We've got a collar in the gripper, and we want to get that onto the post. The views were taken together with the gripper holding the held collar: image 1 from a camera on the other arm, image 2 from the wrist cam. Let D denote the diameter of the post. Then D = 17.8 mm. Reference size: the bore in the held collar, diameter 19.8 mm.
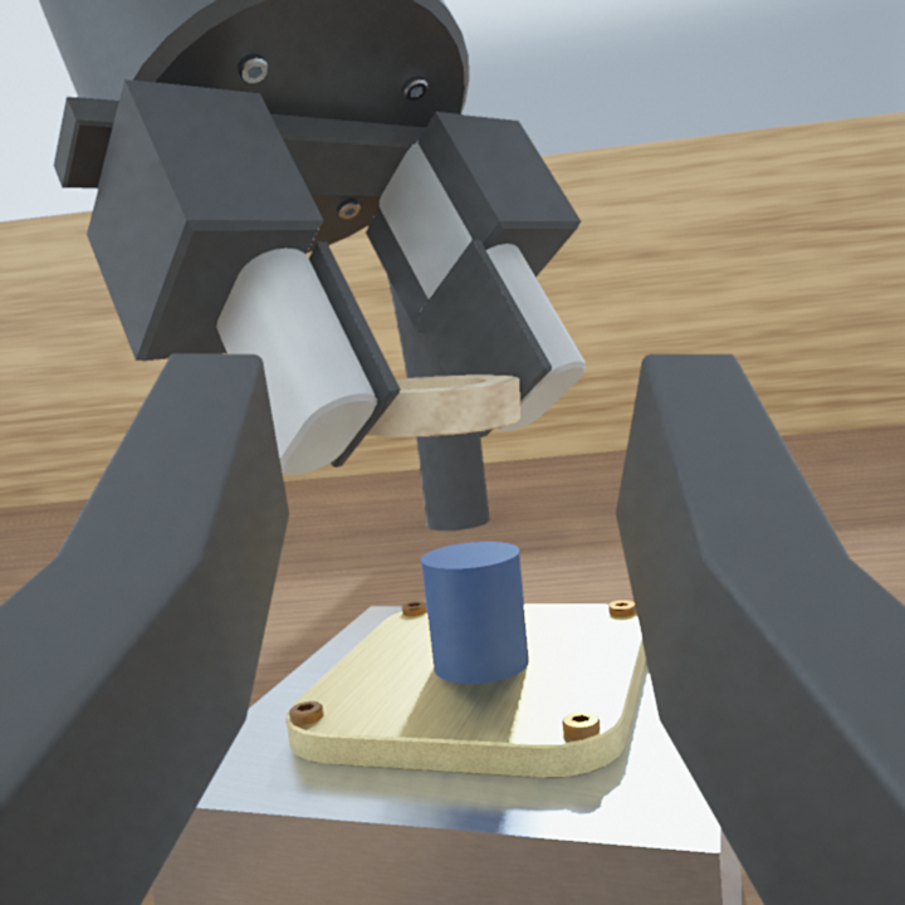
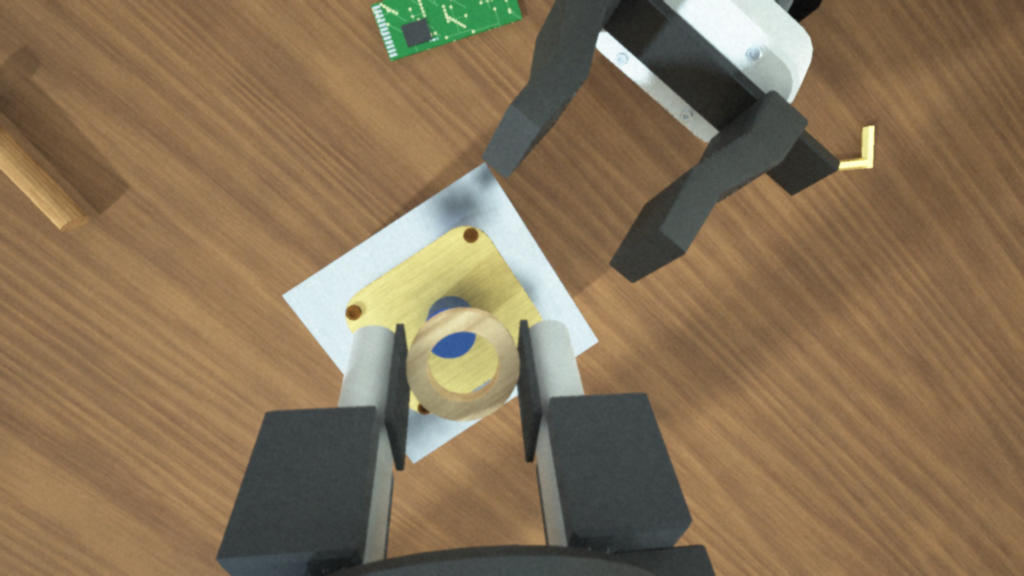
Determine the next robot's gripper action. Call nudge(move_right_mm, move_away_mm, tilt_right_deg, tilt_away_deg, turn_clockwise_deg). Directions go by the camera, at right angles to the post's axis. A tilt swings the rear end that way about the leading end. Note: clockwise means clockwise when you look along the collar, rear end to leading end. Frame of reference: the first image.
nudge(4.3, 1.8, -3, 2, 0)
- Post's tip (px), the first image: (470, 554)
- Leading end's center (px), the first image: (431, 423)
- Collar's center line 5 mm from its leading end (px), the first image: (430, 394)
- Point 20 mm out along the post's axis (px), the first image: (458, 445)
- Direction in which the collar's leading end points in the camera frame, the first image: [0.06, 0.99, 0.16]
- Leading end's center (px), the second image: (463, 360)
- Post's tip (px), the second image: (449, 333)
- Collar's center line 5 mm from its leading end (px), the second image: (463, 365)
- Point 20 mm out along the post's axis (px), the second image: (448, 351)
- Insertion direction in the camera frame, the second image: [-0.11, -0.16, 0.98]
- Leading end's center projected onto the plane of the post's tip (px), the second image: (463, 336)
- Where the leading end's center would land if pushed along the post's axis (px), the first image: (446, 559)
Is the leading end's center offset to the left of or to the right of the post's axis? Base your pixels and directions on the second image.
Right
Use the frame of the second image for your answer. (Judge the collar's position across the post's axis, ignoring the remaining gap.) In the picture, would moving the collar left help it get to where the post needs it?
Yes
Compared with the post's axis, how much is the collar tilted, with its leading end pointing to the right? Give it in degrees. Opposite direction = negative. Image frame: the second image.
+1
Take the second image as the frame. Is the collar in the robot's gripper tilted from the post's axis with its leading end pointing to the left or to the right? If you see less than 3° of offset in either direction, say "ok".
ok
